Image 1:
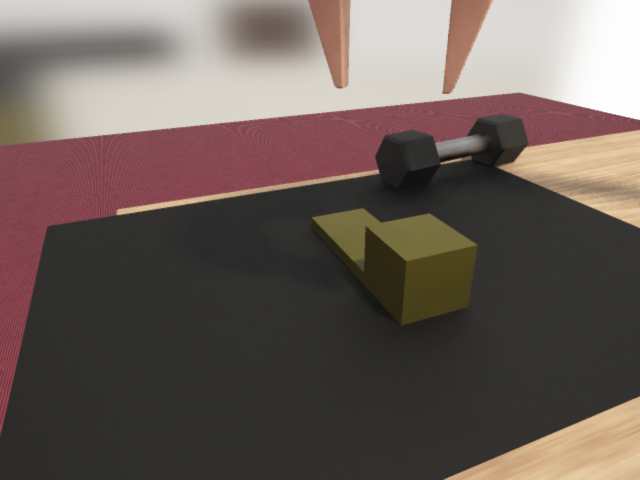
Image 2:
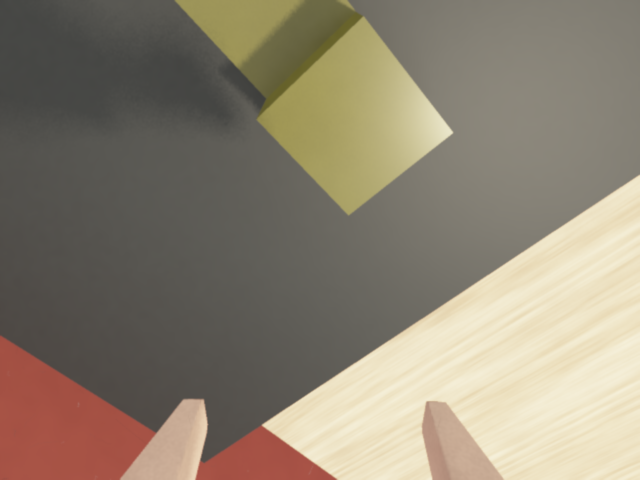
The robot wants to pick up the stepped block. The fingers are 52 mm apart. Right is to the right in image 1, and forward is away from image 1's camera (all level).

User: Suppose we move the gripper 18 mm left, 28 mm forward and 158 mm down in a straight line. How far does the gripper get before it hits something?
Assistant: About 105 mm
